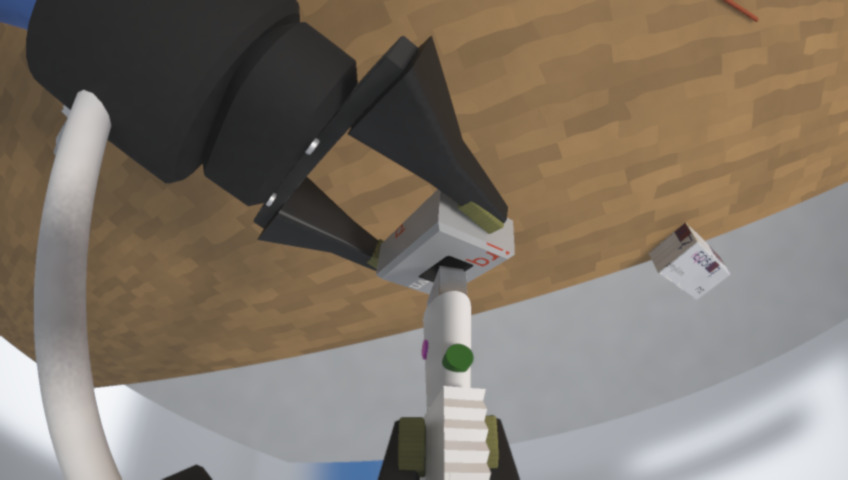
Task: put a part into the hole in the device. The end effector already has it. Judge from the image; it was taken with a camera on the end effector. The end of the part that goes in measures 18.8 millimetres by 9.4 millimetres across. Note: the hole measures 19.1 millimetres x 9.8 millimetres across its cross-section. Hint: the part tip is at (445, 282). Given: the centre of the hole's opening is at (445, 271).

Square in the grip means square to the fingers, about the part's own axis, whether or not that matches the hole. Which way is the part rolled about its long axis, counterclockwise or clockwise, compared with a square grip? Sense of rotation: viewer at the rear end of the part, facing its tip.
Clockwise
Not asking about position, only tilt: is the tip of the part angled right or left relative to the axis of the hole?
Left
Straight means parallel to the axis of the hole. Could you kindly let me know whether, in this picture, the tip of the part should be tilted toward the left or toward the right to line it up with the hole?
The tip should be tilted toward the right.
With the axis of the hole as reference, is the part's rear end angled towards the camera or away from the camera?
Towards
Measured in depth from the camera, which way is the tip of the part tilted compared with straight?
Away from the camera
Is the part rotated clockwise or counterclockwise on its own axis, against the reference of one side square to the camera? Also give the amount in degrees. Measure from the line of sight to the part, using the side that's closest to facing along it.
Clockwise, 15°
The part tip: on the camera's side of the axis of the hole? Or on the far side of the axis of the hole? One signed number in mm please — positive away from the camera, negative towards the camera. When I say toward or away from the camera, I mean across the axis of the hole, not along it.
-1.6
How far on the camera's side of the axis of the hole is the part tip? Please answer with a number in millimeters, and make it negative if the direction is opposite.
1.6
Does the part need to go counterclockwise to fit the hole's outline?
No
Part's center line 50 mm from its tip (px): (448, 417)
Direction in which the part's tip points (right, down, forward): [0.01, -0.71, 0.70]
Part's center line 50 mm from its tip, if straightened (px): (436, 424)
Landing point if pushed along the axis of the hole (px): (446, 269)
